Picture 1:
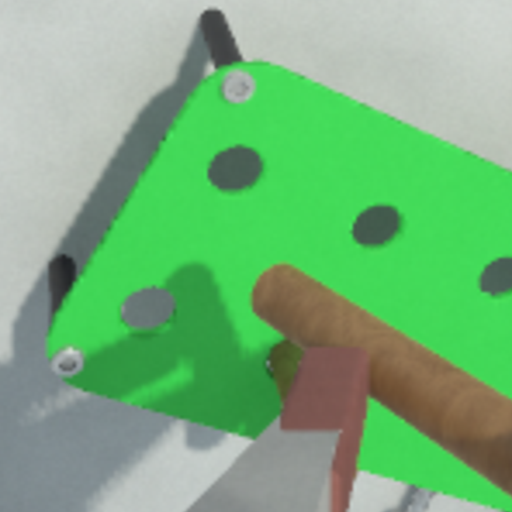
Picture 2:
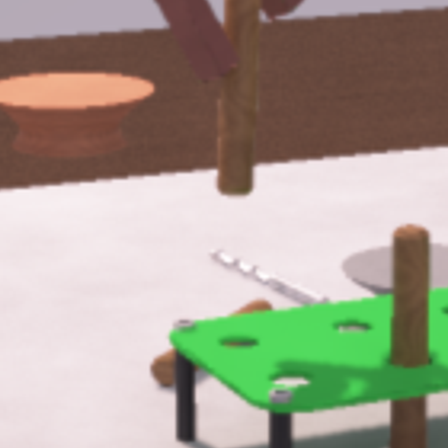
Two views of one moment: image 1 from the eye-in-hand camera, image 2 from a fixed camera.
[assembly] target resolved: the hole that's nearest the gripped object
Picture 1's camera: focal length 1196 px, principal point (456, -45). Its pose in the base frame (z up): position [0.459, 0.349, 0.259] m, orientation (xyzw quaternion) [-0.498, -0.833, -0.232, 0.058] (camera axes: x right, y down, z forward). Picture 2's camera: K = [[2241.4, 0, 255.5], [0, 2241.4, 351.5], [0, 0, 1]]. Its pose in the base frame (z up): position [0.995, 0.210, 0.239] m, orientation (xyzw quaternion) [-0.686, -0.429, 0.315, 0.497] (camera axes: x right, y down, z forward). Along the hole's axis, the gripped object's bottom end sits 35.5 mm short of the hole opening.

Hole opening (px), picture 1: (236, 172)
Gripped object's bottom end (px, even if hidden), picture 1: (273, 289)
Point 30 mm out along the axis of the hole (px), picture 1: (269, 271)
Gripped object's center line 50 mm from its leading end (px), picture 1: (498, 438)
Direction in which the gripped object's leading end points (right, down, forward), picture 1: [-0.62, -0.12, 0.77]
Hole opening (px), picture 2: (239, 340)
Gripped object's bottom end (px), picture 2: (234, 194)
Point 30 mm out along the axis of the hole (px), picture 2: (238, 217)
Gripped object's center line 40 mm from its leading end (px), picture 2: (241, 24)
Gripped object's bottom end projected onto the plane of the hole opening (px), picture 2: (236, 340)
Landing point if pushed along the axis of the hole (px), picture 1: (232, 169)
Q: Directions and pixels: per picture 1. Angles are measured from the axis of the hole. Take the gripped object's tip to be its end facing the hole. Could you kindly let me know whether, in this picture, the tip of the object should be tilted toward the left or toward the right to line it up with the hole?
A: The tip should be tilted toward the right.
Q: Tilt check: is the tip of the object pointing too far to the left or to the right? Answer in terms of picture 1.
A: left
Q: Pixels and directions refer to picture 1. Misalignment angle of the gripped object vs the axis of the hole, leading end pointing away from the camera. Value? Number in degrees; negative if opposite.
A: +5
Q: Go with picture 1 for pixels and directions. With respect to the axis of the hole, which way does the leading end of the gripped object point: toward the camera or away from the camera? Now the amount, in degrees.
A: Away, 5 degrees
